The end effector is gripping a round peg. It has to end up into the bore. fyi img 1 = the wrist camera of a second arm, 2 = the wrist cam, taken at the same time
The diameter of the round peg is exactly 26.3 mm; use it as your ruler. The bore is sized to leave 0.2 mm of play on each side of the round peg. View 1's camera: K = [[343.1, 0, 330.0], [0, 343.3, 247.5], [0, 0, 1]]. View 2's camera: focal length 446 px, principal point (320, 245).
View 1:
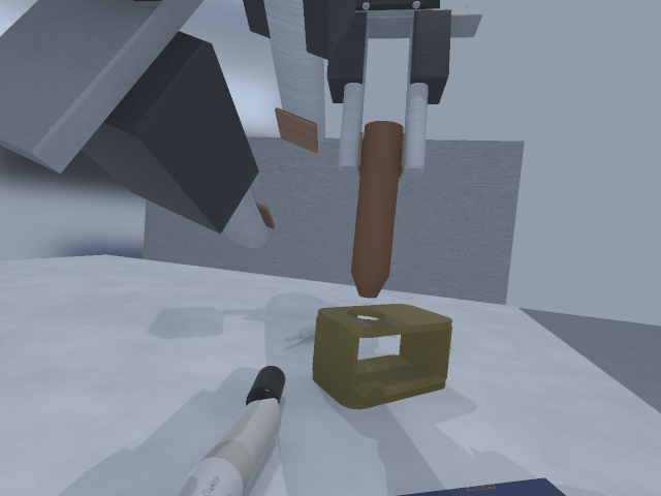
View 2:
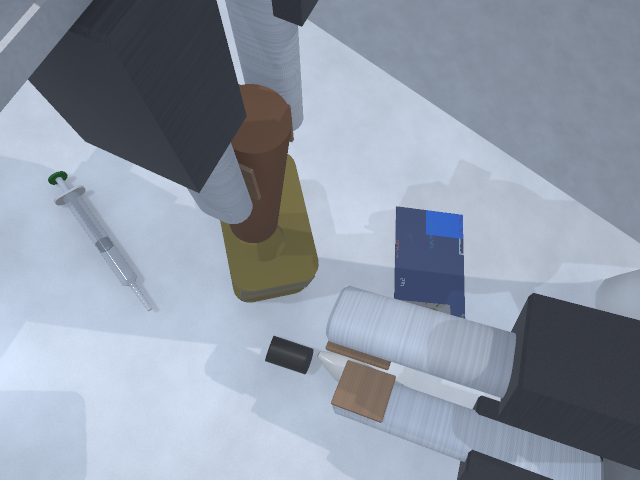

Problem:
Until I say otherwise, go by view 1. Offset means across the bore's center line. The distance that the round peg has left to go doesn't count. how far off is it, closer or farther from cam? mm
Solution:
farther, 7 mm
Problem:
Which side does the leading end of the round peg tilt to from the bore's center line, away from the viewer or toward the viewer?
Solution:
toward
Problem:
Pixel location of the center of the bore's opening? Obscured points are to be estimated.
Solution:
(366, 314)
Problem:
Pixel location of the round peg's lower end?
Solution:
(367, 296)
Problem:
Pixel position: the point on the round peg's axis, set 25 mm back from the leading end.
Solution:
(371, 260)
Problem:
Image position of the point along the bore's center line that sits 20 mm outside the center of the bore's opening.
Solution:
(368, 284)
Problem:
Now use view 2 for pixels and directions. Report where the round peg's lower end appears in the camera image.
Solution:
(253, 229)
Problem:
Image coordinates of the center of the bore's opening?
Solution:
(263, 239)
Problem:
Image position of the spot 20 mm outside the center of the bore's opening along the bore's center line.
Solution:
(264, 230)
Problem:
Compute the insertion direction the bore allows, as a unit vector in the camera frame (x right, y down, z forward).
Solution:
[-0.17, 0.26, 0.95]
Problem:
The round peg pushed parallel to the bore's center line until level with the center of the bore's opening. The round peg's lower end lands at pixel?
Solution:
(253, 234)
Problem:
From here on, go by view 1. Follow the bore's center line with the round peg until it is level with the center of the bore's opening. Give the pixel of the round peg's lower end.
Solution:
(366, 311)
